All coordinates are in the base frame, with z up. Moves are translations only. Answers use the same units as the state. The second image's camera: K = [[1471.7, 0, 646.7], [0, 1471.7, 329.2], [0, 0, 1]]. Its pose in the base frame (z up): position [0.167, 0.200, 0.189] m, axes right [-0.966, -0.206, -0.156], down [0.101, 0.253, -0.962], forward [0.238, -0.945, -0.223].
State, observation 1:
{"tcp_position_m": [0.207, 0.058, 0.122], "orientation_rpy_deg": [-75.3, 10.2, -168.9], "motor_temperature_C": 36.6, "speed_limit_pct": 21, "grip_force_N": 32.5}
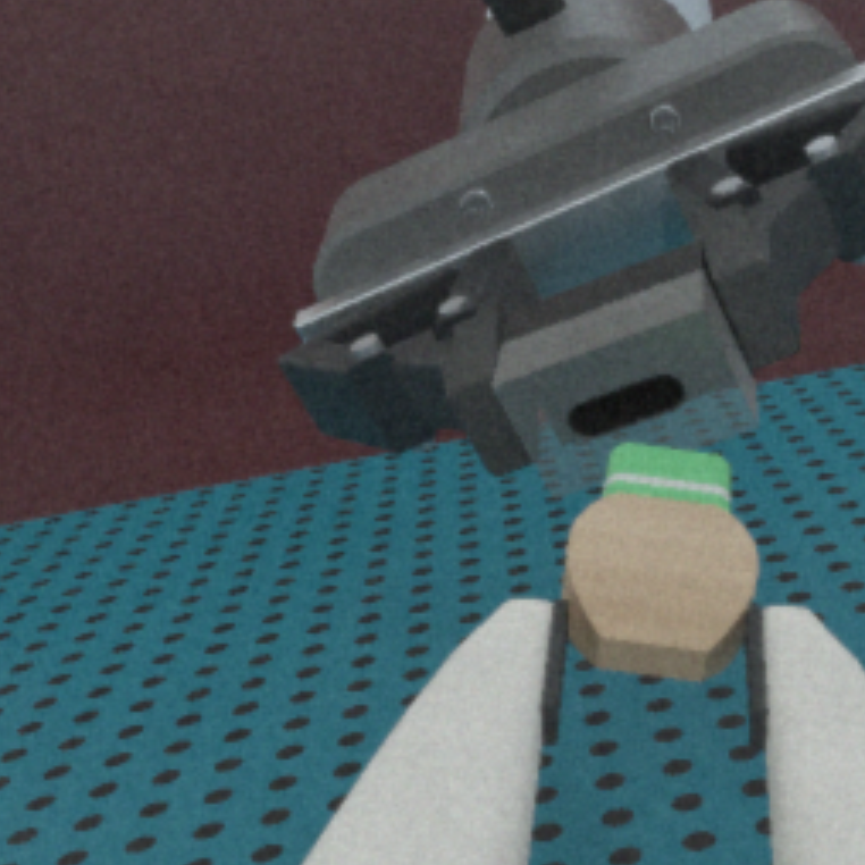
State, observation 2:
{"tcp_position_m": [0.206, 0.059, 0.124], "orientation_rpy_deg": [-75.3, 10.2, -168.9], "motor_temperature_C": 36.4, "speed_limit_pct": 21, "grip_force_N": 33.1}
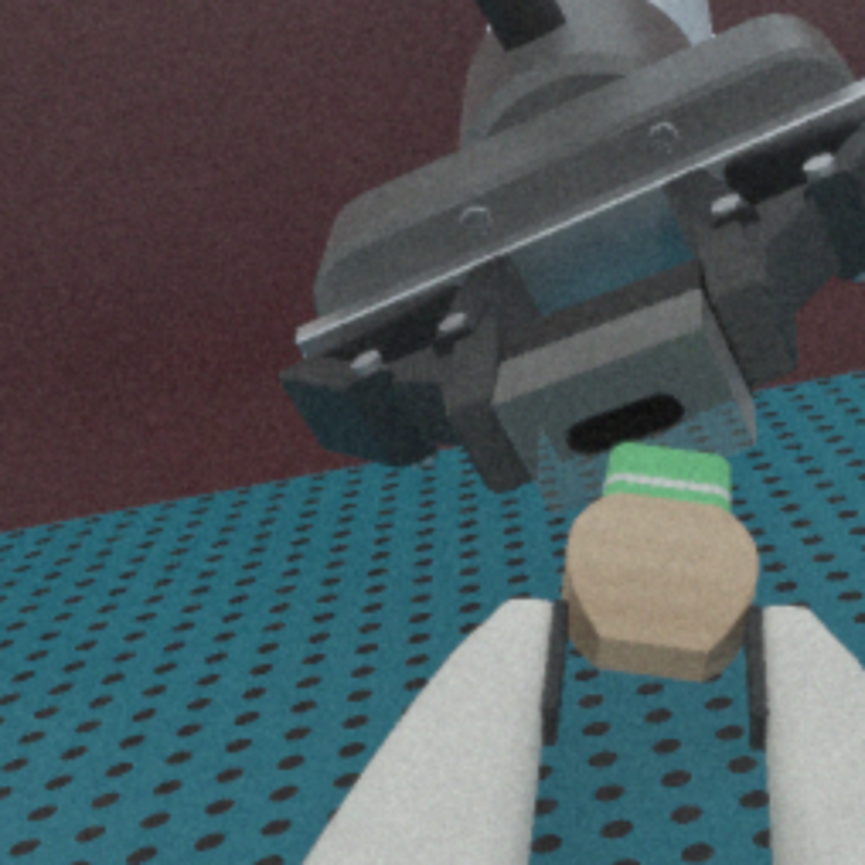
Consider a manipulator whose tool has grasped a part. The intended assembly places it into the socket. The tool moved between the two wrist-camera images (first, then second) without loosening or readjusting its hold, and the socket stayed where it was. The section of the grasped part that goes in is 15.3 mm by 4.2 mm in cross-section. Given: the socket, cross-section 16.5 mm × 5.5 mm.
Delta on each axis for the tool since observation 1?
[-0.001, 0.001, 0.002]
